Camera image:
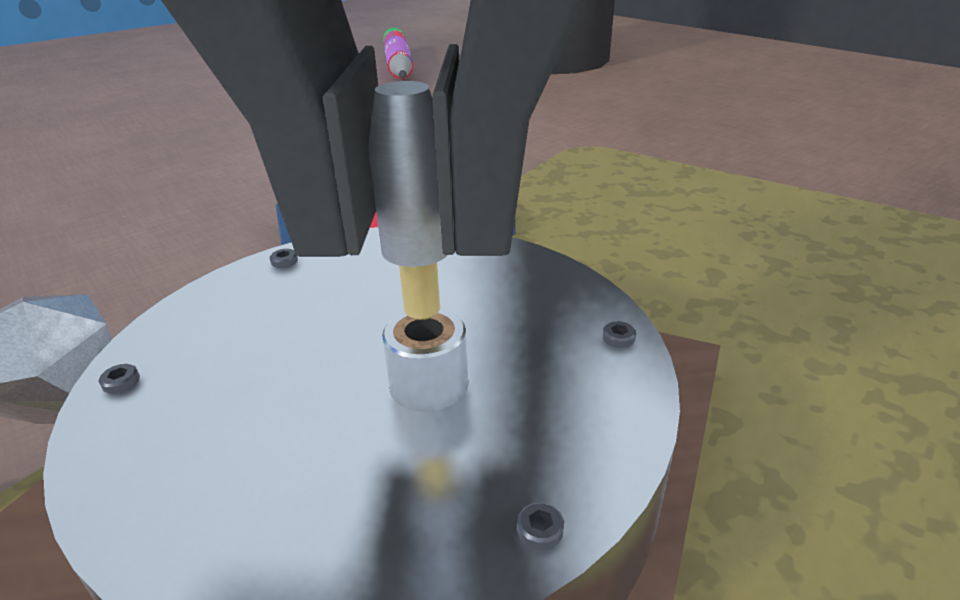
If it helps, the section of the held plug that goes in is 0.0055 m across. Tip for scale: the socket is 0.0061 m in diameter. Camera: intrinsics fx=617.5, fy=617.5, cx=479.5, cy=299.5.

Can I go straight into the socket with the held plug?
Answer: Yes. It's lined up and straight, so guide it straight in.
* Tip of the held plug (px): (422, 312)
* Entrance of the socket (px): (424, 329)
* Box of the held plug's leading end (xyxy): [409, 305, 435, 320]
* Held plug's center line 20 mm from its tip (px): (411, 189)
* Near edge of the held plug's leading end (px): (423, 319)
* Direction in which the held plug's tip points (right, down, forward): [0.02, 0.83, 0.56]
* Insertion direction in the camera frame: [0.02, 0.83, 0.56]
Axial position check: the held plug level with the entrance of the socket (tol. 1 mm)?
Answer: No
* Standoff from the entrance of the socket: 3.3 mm
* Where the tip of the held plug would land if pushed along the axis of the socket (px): (424, 330)
